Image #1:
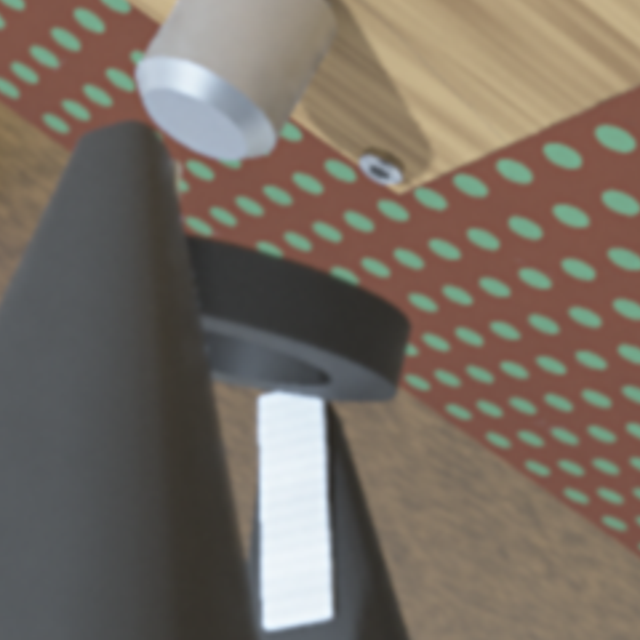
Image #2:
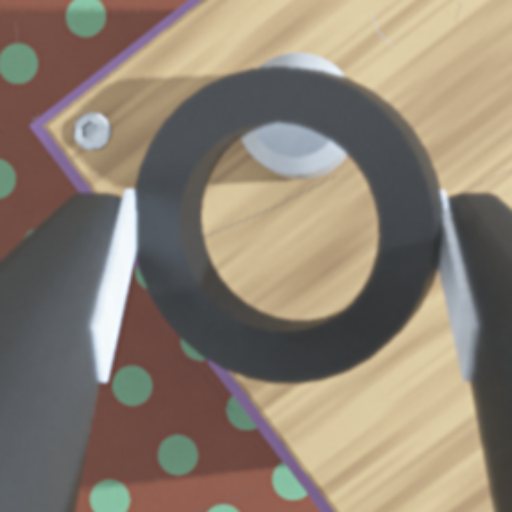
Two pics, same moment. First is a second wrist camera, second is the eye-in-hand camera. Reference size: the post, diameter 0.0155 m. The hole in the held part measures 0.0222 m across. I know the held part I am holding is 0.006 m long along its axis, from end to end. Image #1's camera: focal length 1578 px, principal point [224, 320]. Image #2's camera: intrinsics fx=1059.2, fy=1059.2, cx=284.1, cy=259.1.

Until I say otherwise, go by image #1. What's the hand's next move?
Swing the held part's rear end 15.3 degrees to the left and 6.6 degrees nearer to the camera, pivoting on its leading end. Move the held part 10 mm to the left and 10 mm further from the camera. Then slide it straight on.
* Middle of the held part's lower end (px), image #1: [227, 284]
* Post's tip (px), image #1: [195, 124]
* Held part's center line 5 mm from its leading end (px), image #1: [214, 338]
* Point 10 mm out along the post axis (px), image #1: [146, 206]
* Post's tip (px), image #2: [295, 111]
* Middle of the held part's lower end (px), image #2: [294, 221]
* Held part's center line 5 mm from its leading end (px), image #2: [279, 227]
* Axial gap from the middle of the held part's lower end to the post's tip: 16 mm
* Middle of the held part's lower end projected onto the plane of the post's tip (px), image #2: [301, 223]
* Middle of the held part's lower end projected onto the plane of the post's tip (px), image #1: [308, 140]

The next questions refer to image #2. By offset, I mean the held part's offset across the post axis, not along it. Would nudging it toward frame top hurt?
No

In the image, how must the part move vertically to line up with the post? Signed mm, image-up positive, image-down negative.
+14 mm
